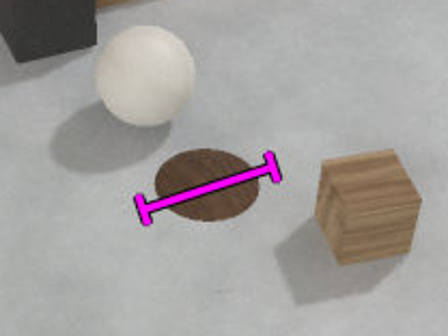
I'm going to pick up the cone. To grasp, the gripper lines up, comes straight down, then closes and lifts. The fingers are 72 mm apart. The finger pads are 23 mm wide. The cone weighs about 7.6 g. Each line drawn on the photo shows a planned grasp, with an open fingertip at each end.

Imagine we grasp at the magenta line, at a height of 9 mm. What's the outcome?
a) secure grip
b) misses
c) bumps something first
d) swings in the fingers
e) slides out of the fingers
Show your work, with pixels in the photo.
Open fingertips: (143, 209) and (272, 167)
Way in: clear.
The fingers overlap it by 6 mm from their tips.
They meet a corner or a slope.
That's too steep for friction to hold.
Answer: e
